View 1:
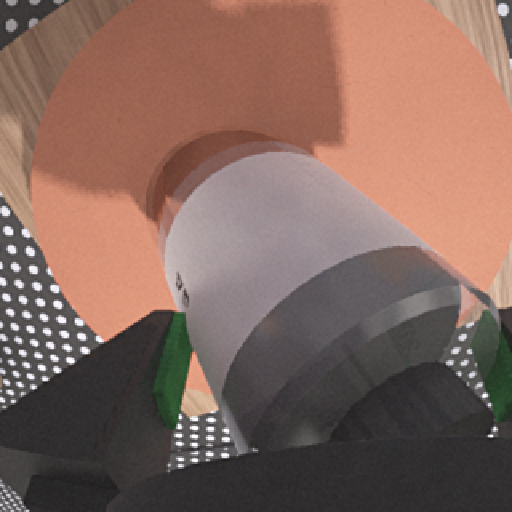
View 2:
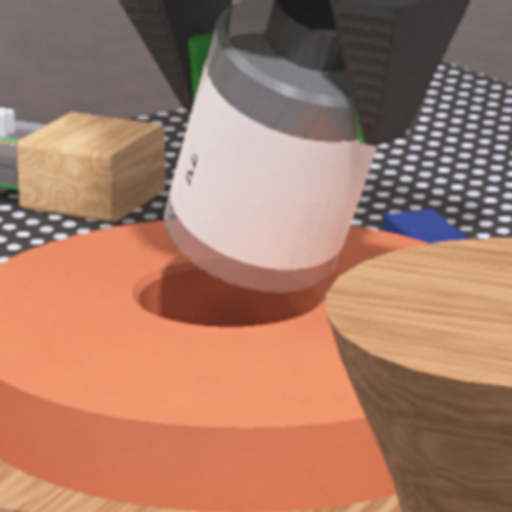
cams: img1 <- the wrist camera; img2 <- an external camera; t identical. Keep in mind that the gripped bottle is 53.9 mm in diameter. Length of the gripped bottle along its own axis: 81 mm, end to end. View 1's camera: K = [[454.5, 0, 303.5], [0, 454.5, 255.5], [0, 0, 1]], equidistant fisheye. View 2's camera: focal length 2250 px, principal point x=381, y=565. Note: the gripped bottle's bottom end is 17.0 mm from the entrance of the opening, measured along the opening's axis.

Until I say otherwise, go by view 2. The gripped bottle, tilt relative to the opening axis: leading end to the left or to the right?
left

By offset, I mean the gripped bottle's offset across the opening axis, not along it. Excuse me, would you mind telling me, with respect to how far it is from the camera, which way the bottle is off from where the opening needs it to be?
Too near the camera

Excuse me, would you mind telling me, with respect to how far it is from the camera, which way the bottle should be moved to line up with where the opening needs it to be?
Farther from the camera

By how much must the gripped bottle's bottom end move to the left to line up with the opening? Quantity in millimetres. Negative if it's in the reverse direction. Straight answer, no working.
6.6

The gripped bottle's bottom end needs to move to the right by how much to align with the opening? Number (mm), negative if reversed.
-6.6

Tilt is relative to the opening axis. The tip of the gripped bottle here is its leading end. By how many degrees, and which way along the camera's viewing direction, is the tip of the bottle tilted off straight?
16° away from the camera

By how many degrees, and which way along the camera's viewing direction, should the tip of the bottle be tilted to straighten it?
16° toward the camera
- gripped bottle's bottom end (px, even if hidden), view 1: x=251, y=230
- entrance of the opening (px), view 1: x=236, y=215
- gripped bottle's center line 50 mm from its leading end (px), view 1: x=340, y=348
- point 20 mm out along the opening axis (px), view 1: x=233, y=249
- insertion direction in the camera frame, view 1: [-0.08, -0.55, 0.83]
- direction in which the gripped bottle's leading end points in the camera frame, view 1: [-0.44, -0.52, 0.73]
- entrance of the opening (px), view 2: x=229, y=291
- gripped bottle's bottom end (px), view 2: x=250, y=239
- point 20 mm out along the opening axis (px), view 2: x=228, y=229
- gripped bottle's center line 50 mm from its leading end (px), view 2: x=293, y=101
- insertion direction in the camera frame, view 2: [-0.03, 0.89, 0.46]
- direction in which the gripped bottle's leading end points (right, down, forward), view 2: [-0.28, 0.70, 0.65]
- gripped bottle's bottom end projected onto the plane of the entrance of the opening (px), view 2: x=250, y=292
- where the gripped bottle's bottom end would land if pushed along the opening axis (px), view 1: x=252, y=203
